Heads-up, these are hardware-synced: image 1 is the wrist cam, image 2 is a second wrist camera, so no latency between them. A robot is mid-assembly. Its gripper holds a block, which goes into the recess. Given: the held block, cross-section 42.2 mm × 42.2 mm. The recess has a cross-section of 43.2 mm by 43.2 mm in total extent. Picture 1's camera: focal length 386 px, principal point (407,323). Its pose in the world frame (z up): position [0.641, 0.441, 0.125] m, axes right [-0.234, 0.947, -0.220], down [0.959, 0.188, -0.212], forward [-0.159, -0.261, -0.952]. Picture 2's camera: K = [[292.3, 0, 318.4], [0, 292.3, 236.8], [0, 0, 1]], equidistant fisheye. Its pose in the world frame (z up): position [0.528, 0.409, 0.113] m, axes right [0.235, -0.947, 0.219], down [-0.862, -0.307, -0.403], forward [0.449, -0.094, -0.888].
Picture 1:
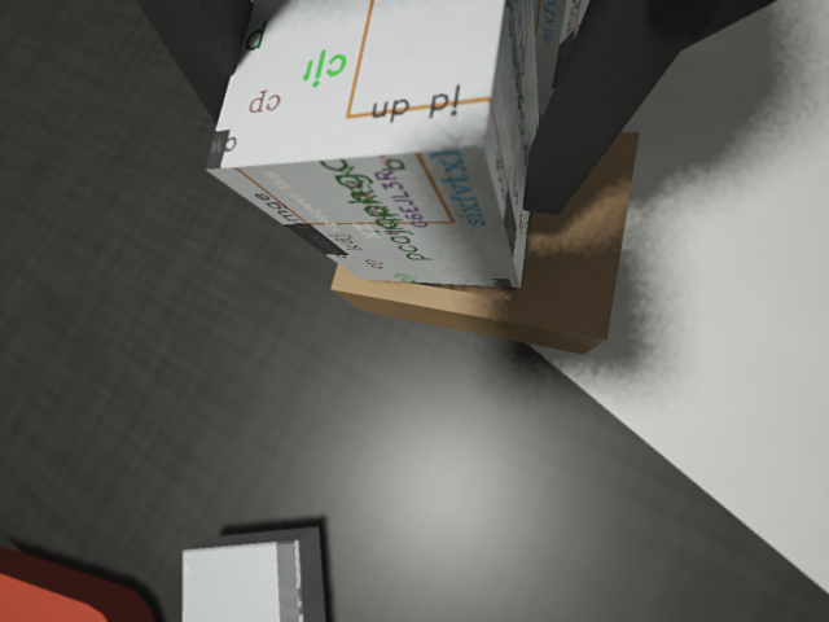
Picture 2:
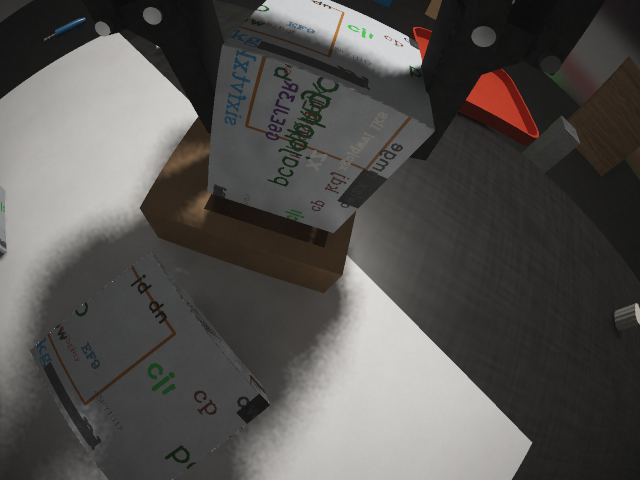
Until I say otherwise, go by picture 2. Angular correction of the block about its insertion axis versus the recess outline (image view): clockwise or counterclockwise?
clockwise
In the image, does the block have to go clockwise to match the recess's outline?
Yes.
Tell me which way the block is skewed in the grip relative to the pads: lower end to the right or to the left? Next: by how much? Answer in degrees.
left, 19.1°
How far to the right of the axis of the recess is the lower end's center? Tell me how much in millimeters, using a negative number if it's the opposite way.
0
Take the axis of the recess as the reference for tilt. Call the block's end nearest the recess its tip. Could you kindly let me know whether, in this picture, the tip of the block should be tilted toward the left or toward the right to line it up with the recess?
The tip should be tilted toward the right.
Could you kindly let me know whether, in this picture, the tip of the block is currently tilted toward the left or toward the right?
The tip is tilted toward the left.
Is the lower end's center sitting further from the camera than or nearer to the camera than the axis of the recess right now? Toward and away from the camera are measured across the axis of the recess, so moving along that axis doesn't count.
further
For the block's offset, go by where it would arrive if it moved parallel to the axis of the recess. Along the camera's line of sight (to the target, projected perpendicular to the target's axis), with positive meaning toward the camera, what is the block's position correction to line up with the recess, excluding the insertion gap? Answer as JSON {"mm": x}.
{"mm": 2}
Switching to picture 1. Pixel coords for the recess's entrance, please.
(451,214)
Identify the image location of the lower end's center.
(446,206)
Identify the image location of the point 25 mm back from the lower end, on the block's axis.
(415,145)
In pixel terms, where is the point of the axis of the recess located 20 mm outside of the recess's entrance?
(441,172)
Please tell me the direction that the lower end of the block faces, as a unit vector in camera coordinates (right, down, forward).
[0.35, 0.22, 0.91]
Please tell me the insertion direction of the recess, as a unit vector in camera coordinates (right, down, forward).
[0.22, 0.21, 0.95]
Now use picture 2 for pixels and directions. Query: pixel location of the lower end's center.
(286,162)
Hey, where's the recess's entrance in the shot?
(282,178)
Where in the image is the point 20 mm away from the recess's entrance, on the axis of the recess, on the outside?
(289,141)
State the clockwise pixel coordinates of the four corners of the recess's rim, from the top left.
(249,124), (348,155), (324,247), (203,208)
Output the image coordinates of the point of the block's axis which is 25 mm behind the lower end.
(309,112)
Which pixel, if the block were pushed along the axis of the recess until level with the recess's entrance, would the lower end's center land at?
(283,175)
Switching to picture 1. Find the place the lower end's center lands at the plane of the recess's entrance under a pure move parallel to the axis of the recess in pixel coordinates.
(449,219)
